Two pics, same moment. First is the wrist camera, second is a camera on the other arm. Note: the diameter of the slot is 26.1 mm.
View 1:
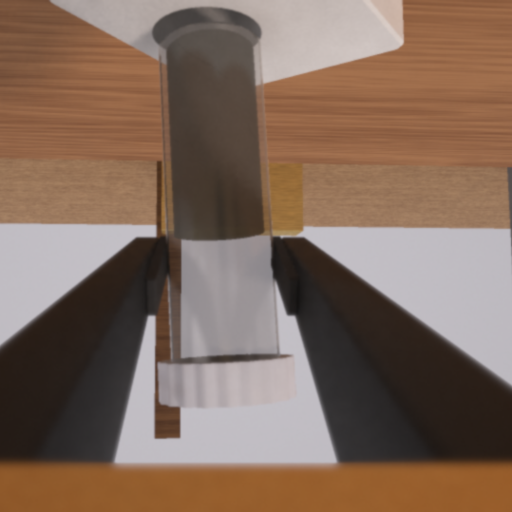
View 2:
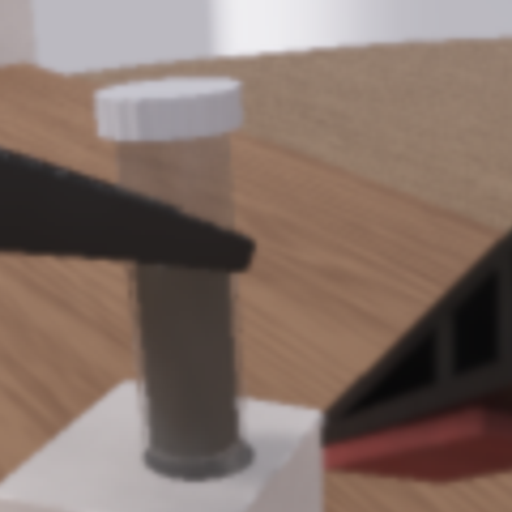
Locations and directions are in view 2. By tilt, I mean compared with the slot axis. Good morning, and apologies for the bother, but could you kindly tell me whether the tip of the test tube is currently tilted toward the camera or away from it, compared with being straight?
Toward
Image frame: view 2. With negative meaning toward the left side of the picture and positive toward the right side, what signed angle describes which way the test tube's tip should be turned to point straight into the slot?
-1.8°
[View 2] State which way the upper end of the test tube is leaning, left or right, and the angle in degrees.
Left, 1.8 degrees
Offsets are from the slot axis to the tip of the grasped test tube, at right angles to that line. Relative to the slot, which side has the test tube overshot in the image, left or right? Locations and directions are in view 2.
Left
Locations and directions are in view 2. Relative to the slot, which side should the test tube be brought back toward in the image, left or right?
Right
